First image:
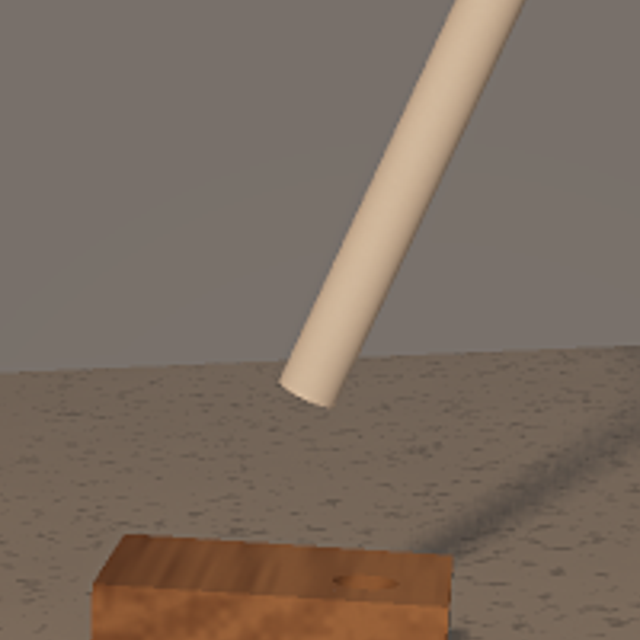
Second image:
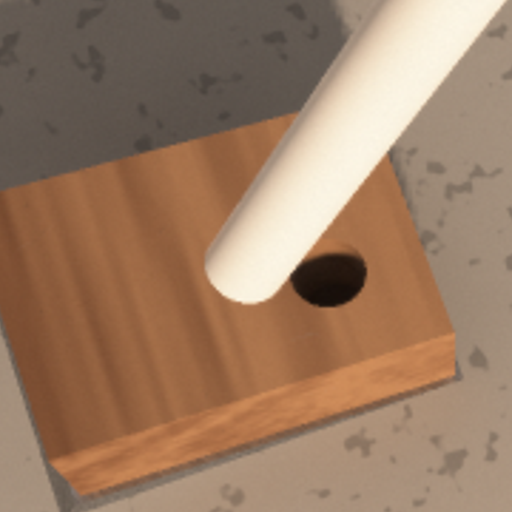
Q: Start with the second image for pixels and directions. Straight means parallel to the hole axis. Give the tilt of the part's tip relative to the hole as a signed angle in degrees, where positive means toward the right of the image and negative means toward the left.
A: -22°
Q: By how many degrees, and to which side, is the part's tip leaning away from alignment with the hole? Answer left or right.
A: 22 degrees, left
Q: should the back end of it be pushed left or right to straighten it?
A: left
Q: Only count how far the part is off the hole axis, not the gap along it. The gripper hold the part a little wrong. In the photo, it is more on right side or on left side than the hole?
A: Left side
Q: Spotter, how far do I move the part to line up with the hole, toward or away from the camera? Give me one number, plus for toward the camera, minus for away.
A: -7.4 mm
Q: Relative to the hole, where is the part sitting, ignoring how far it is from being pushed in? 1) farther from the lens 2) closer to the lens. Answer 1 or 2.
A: 2
